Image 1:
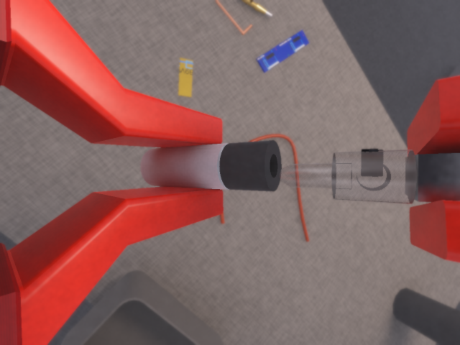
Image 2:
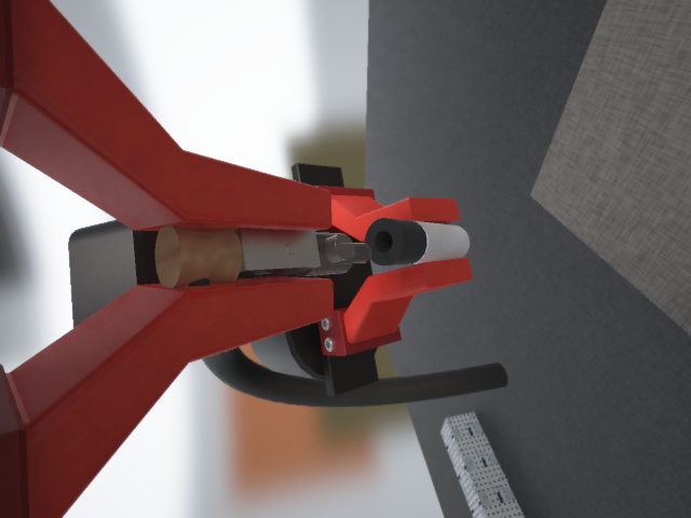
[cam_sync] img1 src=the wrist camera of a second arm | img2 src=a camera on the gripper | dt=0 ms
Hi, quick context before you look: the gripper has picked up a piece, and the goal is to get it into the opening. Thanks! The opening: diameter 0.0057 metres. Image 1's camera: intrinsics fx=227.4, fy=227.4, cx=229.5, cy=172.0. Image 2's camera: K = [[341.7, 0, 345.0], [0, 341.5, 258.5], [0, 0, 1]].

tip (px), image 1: x=282, y=175
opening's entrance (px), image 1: x=273, y=165
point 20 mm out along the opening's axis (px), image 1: x=374, y=164
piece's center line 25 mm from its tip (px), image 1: x=432, y=176
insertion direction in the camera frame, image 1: [-0.87, 0.00, 0.49]
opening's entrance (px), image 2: x=383, y=241
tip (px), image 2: x=368, y=252
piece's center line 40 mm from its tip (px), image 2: x=217, y=255
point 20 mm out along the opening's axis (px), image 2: x=326, y=240
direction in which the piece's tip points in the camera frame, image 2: [0.67, -0.03, 0.74]
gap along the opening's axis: 3 mm
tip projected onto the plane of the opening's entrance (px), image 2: x=375, y=252
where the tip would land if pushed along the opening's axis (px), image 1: x=269, y=175

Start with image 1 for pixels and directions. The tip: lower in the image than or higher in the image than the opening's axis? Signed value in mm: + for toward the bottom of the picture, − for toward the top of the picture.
2

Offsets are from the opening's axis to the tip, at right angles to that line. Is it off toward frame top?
No

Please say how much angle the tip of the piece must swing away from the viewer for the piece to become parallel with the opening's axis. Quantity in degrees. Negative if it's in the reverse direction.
0

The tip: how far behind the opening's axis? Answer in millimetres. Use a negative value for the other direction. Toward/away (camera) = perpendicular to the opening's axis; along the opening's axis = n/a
-3

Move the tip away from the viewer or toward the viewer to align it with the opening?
away

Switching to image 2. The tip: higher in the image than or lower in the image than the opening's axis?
lower

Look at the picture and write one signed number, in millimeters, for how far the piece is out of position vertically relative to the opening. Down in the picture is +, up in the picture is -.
+3 mm
